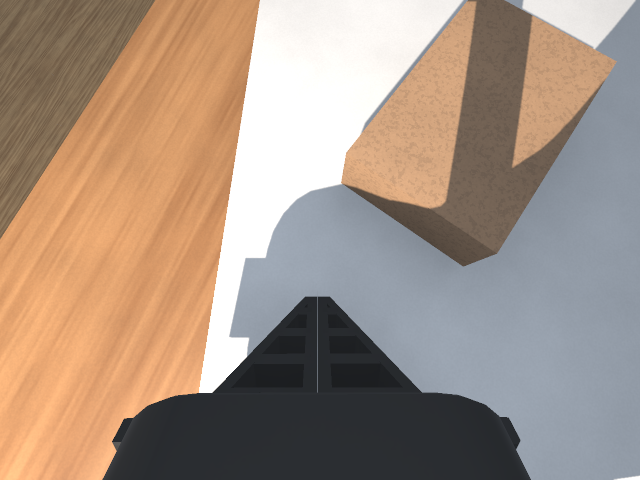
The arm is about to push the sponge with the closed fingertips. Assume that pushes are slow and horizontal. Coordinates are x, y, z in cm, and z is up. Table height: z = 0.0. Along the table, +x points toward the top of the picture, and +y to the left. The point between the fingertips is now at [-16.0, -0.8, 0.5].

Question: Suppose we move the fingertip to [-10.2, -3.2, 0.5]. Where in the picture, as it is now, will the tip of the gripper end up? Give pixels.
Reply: [377, 161]

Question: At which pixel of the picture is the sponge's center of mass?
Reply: [471, 125]

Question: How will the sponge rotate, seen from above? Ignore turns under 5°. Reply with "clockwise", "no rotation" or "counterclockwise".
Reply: clockwise
